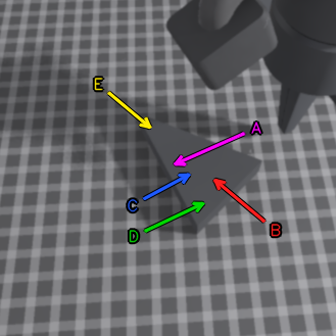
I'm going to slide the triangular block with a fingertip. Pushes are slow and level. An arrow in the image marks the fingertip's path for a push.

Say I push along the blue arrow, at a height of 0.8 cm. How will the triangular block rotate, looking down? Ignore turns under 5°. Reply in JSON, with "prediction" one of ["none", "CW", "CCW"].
{"prediction": "none"}
